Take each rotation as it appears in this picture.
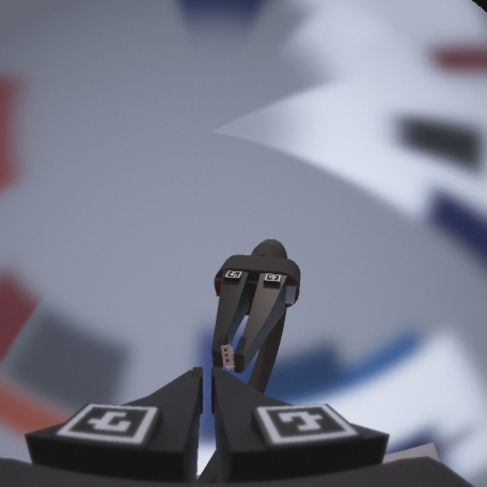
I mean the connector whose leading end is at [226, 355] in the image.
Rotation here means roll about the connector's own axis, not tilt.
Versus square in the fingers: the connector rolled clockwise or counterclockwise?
Counterclockwise
